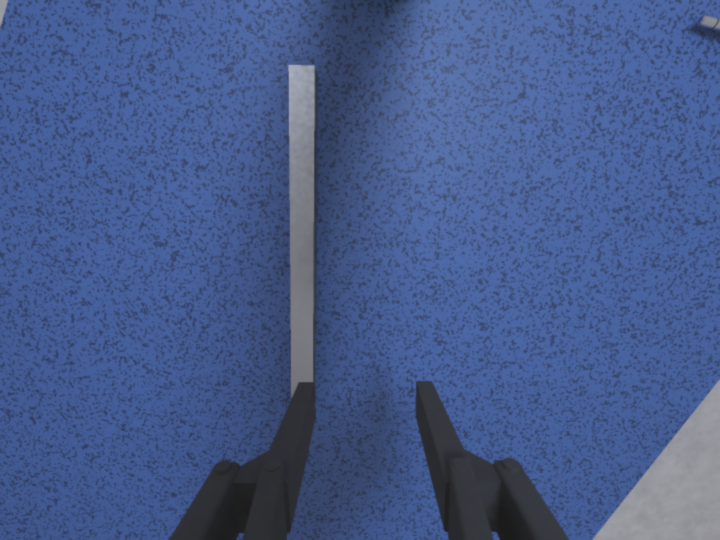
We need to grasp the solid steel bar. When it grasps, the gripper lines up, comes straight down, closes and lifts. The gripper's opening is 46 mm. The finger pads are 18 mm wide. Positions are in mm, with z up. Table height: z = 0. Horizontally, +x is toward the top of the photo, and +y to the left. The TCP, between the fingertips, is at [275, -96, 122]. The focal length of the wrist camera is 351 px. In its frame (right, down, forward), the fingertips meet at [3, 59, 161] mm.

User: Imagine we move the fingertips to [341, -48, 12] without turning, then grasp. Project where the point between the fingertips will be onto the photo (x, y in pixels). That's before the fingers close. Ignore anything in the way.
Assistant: [298, 233]

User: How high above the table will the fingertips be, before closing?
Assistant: 12 mm

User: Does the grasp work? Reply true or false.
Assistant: true

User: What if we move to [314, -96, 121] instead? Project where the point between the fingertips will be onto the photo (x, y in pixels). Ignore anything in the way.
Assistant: [365, 317]

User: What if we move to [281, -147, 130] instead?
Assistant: [483, 397]
